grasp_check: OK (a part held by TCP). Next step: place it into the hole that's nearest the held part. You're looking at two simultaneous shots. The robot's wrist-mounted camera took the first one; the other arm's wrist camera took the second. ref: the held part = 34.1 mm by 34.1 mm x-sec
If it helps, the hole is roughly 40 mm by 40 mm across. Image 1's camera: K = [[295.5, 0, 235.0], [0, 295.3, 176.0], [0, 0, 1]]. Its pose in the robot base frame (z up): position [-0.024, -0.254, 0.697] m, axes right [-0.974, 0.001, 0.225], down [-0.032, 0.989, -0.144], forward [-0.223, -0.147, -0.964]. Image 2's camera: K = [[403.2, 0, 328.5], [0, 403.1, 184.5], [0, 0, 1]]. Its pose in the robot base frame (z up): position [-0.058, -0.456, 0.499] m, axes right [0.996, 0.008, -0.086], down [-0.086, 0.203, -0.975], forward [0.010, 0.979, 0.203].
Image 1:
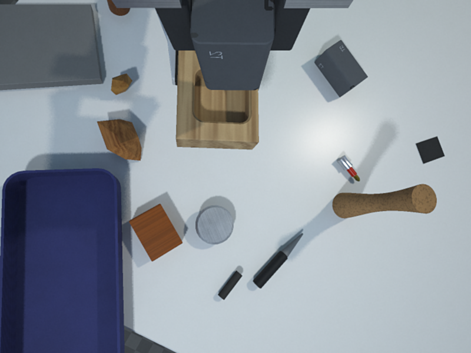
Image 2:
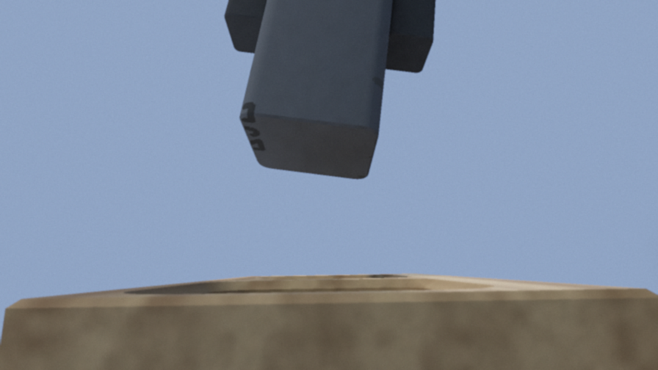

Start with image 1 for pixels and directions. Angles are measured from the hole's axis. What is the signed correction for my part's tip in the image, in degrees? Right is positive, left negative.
-6°
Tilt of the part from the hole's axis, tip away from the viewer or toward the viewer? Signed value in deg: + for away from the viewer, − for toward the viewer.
+10
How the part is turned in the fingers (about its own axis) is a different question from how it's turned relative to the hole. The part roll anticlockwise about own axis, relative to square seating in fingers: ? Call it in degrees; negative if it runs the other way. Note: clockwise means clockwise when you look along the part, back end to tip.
-1
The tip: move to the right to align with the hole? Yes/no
No
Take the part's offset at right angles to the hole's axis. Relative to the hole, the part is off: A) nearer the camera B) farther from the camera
B
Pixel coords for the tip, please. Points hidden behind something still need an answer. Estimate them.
(232, 63)
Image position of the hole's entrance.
(222, 94)
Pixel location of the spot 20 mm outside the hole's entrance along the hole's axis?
(225, 82)
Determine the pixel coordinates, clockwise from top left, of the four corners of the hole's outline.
(195, 66), (249, 71), (249, 122), (194, 119)
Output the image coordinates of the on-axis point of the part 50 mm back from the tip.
(232, 19)
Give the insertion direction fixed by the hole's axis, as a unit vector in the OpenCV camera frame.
[-0.16, 0.15, 0.98]
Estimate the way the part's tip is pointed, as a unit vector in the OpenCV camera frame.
[-0.01, 0.01, 1.00]
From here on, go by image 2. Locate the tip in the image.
(310, 151)
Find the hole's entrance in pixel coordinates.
(322, 276)
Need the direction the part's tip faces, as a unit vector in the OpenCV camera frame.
[-0.13, 0.93, -0.34]
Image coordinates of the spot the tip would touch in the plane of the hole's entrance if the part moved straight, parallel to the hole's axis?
(311, 277)
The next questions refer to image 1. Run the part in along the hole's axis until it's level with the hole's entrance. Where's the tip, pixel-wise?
(226, 86)
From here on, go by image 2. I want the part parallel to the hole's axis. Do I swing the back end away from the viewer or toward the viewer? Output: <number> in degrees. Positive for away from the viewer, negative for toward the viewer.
-8
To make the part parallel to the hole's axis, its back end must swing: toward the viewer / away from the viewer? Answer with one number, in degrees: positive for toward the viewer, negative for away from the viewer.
+8
